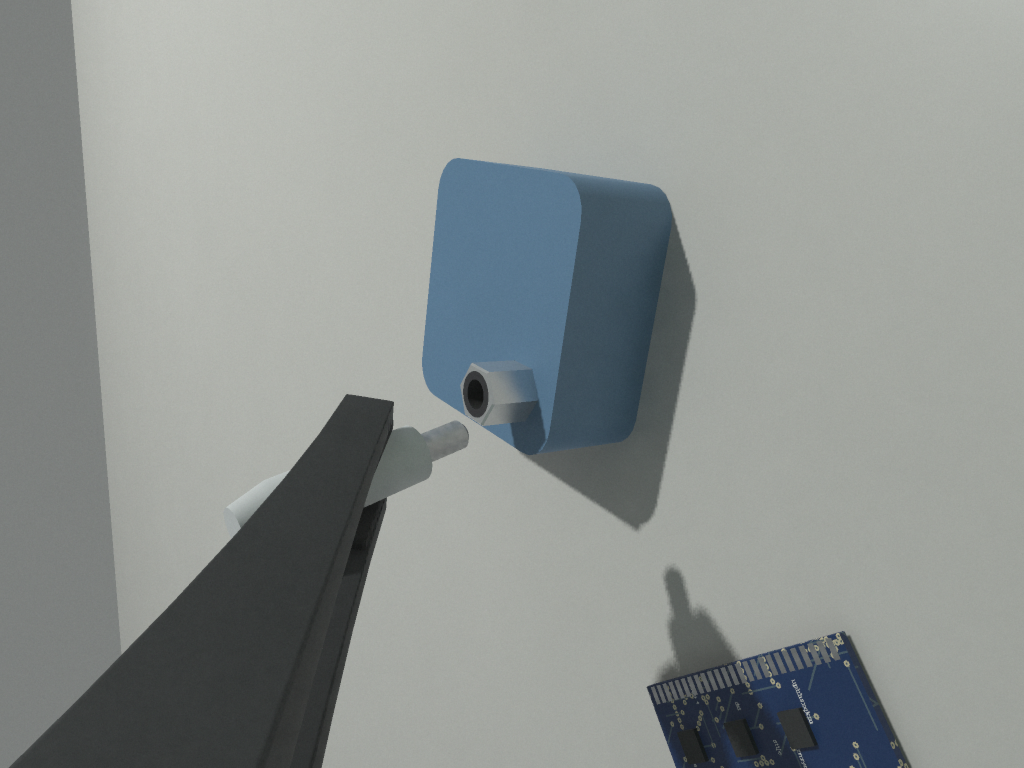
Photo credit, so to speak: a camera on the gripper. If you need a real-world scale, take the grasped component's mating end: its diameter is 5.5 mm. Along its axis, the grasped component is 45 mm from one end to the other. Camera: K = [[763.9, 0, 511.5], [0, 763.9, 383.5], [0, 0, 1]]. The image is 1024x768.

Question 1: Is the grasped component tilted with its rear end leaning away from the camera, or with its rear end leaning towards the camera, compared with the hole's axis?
Towards
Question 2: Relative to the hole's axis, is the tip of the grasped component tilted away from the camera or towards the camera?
Away
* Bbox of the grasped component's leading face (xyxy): [456, 423, 469, 442]
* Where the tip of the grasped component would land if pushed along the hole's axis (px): (502, 428)
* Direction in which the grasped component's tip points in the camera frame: [0.74, -0.28, 0.62]
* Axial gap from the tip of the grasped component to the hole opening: 9.0 mm
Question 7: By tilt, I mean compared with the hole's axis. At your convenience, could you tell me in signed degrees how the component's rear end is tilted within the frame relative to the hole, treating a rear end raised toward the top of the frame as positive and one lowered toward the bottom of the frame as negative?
-13°
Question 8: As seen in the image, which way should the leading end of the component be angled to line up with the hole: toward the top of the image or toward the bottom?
bottom
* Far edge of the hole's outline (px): (467, 395)
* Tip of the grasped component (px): (462, 432)
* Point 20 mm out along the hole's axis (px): (385, 401)
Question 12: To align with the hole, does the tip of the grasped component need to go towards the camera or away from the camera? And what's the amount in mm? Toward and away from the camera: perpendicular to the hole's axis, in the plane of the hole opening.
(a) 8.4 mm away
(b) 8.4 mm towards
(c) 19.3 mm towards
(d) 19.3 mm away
a
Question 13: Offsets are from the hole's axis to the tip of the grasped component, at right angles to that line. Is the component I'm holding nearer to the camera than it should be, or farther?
It's nearer than it should be.
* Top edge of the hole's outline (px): (474, 379)
